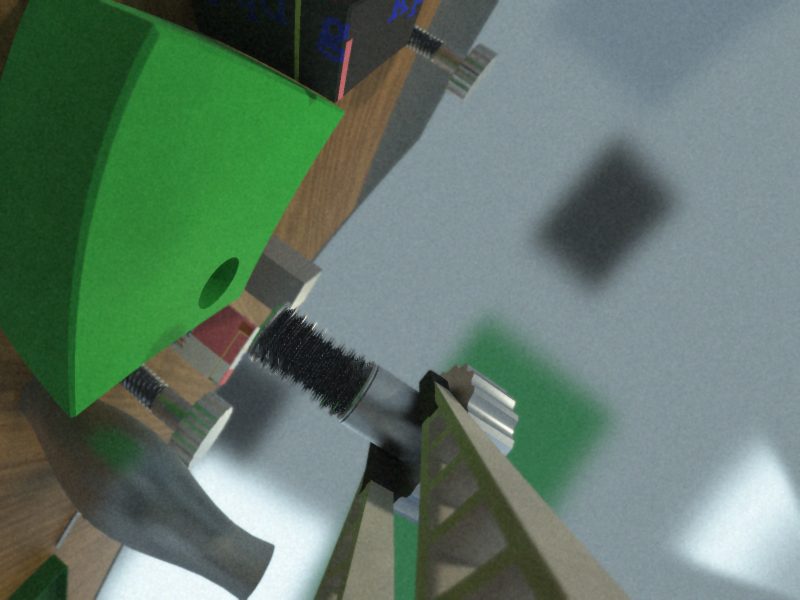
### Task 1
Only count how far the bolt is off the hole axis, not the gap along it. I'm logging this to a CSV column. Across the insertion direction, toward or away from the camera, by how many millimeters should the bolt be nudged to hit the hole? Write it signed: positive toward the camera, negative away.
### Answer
-14.6
